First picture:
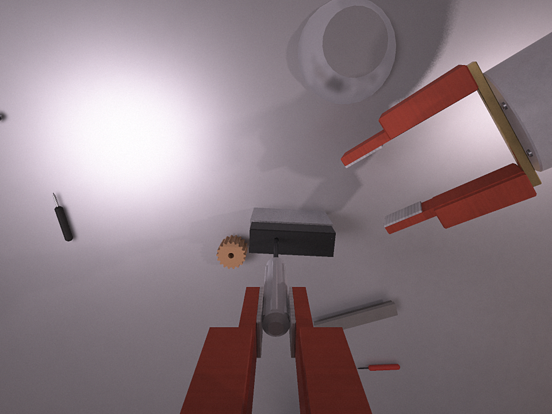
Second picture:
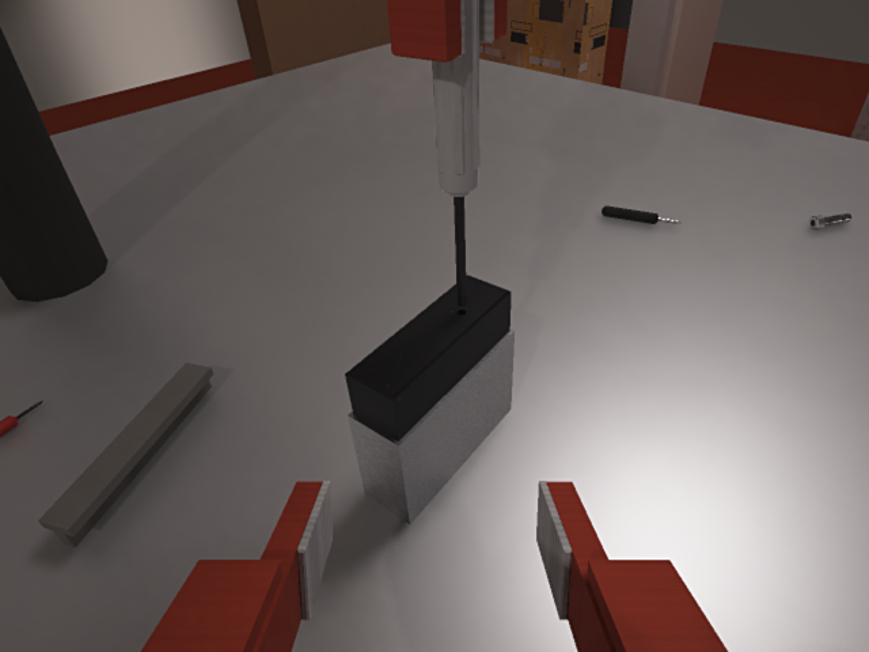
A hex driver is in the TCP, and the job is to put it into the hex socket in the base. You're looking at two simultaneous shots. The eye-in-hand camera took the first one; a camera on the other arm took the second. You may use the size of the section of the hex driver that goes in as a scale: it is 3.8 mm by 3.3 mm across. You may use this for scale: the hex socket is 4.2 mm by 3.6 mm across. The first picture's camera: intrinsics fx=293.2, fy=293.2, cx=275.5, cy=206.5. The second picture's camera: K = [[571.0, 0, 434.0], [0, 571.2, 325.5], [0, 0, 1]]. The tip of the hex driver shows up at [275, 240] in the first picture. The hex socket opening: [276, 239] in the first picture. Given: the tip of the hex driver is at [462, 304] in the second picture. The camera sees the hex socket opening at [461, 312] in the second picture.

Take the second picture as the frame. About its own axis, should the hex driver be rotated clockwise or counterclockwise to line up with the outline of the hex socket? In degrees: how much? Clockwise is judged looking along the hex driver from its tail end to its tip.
Can't tell exactly from this view: probably between 26° clockwise and 29° counterclockwise. A closer look or another angle would help.
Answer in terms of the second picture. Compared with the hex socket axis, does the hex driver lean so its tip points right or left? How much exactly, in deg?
0°
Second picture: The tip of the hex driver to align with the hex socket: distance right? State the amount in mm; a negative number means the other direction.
-0.3
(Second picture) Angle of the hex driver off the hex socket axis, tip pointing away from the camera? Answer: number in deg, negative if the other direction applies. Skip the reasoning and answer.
0
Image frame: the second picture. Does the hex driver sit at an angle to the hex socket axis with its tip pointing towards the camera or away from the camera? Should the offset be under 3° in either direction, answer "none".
none
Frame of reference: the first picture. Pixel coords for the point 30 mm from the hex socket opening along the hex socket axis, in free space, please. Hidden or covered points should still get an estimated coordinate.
[276, 252]
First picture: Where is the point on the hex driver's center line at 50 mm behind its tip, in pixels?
[275, 265]
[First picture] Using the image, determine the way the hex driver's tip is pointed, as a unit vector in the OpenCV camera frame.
[0.00, -0.23, 0.97]
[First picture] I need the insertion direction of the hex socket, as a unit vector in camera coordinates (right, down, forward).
[0.00, -0.23, 0.97]
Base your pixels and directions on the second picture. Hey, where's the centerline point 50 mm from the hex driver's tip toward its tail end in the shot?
[458, 187]
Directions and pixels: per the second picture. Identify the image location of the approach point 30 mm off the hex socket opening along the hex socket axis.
[459, 247]
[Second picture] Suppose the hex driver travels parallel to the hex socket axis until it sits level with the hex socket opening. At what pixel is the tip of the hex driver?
[462, 311]
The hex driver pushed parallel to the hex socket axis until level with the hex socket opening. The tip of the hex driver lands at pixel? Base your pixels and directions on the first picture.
[275, 239]
